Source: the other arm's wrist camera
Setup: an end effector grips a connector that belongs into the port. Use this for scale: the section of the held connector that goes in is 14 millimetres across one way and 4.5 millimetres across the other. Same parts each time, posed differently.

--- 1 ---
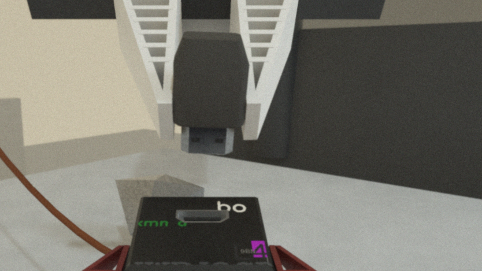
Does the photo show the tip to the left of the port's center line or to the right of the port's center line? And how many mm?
right, 1.0 mm

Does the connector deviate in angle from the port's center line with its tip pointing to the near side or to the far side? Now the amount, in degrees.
far side, 2 degrees

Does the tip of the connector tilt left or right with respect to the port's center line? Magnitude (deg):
left, 2 degrees
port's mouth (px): (202, 216)

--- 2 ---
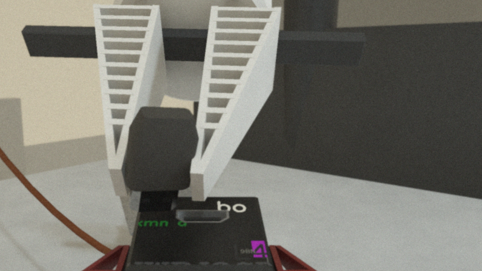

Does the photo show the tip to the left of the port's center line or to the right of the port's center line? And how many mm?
left, 14.7 mm

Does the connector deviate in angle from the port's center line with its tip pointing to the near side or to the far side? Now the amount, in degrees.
far side, 2 degrees

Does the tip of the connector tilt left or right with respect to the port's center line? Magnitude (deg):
left, 10 degrees
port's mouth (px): (202, 216)

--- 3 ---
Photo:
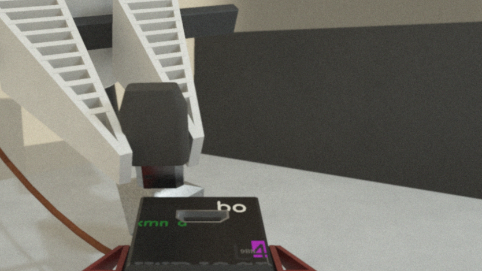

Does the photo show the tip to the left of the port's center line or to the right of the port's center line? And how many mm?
left, 12.3 mm

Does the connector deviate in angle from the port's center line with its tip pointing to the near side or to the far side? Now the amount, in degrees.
0 degrees

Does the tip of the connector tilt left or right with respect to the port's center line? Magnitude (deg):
right, 2 degrees
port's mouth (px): (202, 216)

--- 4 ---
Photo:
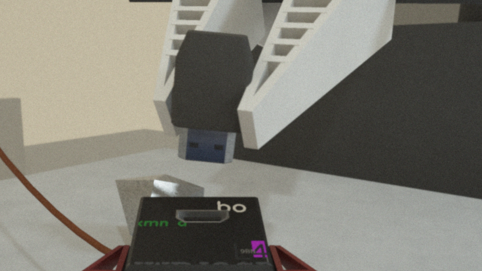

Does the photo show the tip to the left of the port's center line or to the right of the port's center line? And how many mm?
right, 0.6 mm

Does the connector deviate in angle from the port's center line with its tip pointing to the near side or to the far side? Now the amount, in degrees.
near side, 7 degrees

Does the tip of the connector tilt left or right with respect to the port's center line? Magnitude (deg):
left, 5 degrees
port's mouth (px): (202, 216)

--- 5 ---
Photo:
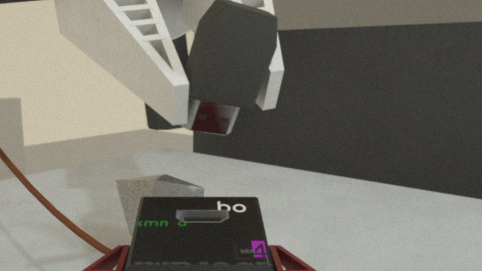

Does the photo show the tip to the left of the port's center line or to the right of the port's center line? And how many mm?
right, 0.7 mm

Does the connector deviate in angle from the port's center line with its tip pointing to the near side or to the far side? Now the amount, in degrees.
near side, 1 degree

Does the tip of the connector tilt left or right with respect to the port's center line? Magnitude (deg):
left, 17 degrees
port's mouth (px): (202, 216)

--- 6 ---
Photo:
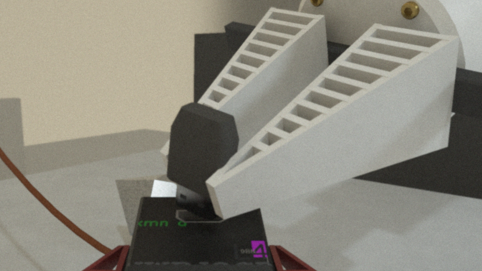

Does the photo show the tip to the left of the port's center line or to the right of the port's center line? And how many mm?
left, 2.3 mm

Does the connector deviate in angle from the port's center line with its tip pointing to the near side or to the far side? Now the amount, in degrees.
0 degrees

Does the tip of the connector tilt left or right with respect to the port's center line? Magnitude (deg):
left, 6 degrees
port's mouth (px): (202, 216)

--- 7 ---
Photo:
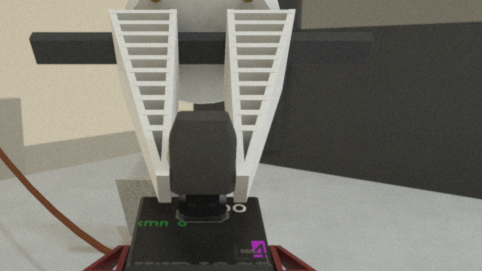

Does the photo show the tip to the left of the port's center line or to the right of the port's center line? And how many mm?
0.0 mm

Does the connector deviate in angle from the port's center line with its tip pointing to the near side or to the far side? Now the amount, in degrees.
0 degrees

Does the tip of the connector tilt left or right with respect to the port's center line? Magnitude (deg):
0 degrees
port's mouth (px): (202, 216)

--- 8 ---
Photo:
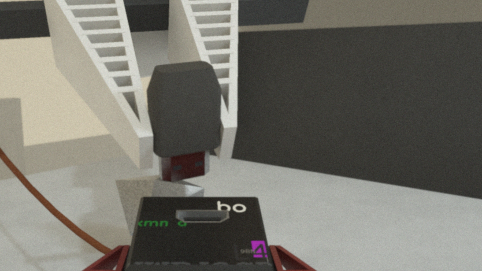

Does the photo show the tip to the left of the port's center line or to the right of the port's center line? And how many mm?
left, 4.8 mm

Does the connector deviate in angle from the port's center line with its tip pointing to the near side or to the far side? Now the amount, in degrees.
0 degrees

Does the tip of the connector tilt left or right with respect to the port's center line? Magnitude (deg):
0 degrees
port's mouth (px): (202, 216)
